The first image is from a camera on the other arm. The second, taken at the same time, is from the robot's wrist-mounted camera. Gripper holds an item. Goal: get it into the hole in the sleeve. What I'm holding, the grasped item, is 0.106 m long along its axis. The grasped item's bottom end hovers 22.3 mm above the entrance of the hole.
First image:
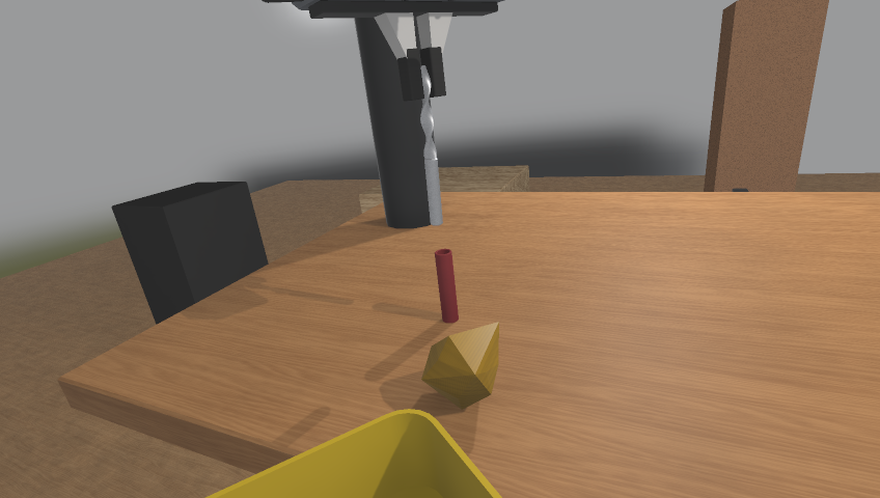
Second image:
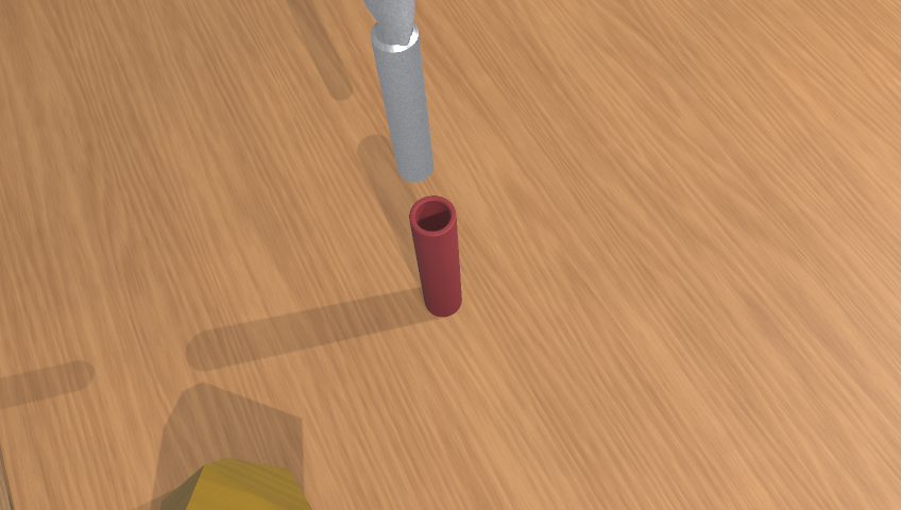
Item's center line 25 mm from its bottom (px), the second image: [405, 105]
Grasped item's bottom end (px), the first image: [436, 224]
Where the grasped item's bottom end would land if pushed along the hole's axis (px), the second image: [422, 214]

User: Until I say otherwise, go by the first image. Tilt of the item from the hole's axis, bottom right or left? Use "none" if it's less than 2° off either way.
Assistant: none
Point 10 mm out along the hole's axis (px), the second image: [430, 195]
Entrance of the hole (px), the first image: [443, 251]

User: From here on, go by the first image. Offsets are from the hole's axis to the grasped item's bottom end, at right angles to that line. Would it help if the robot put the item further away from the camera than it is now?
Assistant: Yes

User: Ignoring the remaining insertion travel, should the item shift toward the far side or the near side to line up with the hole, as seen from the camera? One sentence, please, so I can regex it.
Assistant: It should shift toward the far side.
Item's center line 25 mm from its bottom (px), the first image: [433, 190]
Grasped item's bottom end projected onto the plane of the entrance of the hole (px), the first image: [440, 252]
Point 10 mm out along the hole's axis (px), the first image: [441, 239]
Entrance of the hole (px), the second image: [432, 215]

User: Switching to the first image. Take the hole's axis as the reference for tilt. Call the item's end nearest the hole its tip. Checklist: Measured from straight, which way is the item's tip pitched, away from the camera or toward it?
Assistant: The tip is pitched 2° away from the camera.
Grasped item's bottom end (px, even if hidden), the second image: [415, 168]
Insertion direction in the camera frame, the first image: [0.11, 0.93, 0.35]
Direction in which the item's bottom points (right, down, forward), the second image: [0.04, 0.43, 0.90]

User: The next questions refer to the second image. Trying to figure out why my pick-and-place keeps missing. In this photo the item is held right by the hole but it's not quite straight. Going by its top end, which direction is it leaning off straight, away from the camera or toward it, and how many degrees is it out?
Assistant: Toward the camera, 2°

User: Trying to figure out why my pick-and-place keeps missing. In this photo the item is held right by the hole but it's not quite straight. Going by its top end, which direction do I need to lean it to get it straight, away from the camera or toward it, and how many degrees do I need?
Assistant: Away from the camera, 2°
